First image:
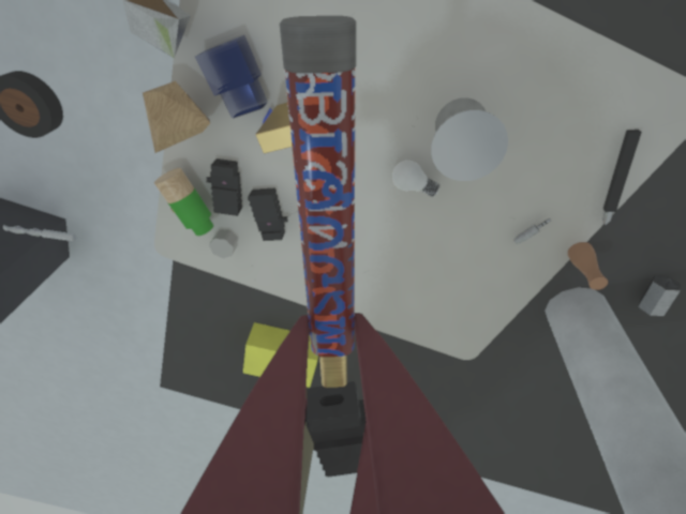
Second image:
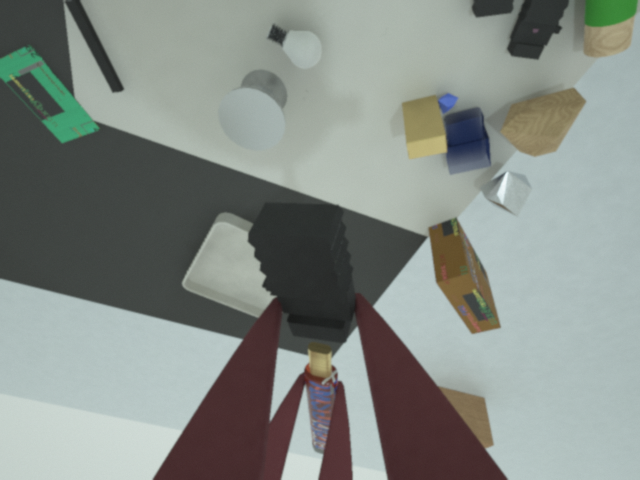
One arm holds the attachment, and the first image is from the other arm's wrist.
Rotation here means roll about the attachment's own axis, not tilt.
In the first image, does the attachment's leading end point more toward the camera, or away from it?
toward
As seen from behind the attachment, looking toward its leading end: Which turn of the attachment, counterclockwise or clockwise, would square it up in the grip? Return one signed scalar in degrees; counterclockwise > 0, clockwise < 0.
17
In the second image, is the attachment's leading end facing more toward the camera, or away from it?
away
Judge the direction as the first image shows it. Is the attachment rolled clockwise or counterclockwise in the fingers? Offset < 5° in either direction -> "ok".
counterclockwise
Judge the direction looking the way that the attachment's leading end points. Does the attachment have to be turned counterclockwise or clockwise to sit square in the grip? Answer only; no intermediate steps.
counterclockwise
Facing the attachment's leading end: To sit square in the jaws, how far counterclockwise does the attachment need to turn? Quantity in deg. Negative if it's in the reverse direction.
-17
